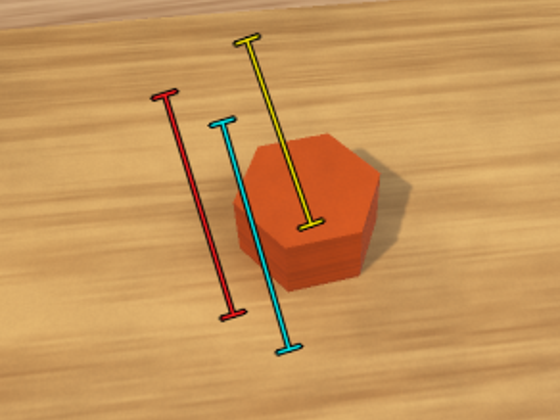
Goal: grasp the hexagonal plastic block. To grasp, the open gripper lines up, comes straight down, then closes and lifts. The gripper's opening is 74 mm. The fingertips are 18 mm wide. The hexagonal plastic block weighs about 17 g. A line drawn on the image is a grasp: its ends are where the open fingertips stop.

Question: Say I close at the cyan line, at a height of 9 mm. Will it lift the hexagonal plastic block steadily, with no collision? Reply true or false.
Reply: true
